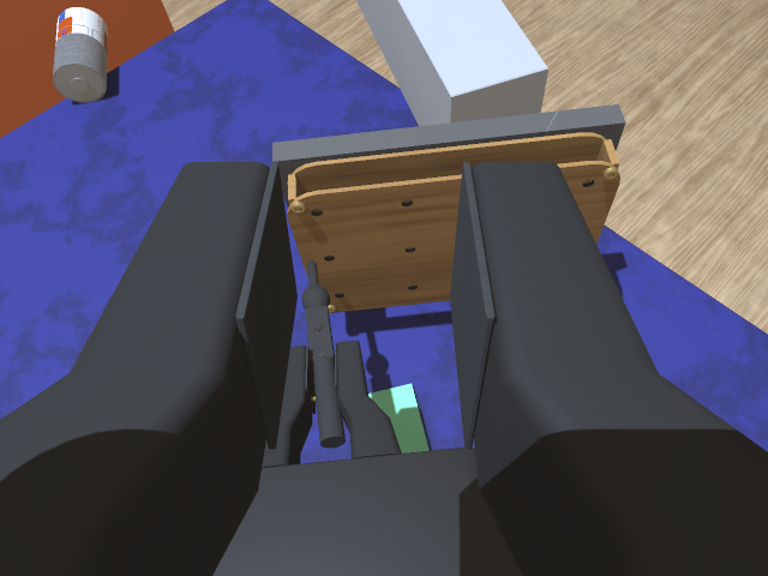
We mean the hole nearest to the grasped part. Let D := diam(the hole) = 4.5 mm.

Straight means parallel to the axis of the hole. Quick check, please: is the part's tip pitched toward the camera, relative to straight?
No
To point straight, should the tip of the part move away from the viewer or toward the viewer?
toward
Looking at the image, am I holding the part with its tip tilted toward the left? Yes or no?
Yes
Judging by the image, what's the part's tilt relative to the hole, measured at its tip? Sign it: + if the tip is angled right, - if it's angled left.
-4.1°
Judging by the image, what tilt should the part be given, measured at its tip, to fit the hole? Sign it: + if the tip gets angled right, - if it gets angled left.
4.1°
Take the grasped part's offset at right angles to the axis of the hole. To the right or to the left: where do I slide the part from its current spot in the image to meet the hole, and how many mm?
To the right, 7.6 mm
